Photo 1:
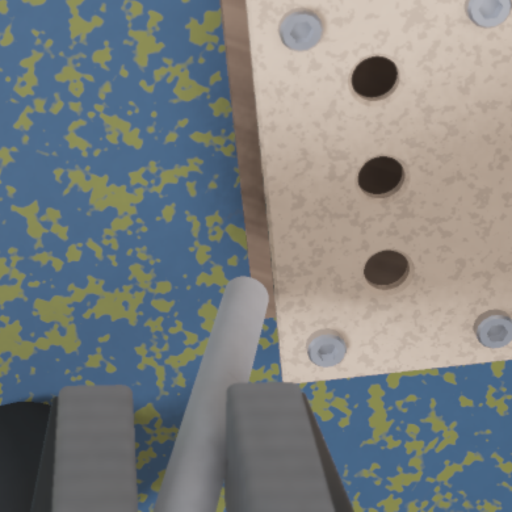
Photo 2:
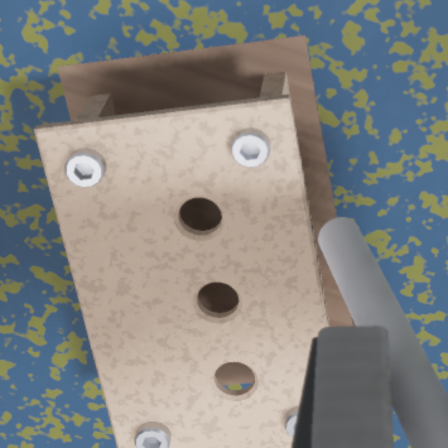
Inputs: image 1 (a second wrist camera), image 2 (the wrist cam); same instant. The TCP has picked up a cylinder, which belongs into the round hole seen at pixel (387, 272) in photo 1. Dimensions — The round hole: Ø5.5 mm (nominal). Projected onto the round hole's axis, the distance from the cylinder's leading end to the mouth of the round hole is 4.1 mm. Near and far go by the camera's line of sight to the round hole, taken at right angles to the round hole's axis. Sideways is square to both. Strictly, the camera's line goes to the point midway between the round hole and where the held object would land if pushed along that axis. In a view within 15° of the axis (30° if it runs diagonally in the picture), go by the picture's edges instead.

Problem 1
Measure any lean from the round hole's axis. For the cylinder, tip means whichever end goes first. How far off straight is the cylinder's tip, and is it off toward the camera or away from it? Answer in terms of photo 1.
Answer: 6.0°, away from the camera
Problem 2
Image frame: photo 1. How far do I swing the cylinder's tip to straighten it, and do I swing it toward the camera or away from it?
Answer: 6.0°, toward the camera
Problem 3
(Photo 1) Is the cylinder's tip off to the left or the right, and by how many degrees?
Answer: The right, 15.5°
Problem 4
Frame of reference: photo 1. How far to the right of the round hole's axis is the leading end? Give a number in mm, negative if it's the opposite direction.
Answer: -16.5
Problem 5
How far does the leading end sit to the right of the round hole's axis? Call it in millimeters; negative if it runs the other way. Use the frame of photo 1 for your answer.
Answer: -16.5
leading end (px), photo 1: (246, 294)
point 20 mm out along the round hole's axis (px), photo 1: (439, 380)
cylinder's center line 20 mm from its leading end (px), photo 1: (215, 405)
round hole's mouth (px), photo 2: (199, 218)
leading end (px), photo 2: (338, 234)
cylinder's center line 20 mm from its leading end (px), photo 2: (390, 340)
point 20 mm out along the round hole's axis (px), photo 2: (171, 322)
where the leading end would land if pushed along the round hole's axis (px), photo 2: (338, 216)
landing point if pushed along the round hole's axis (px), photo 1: (242, 275)
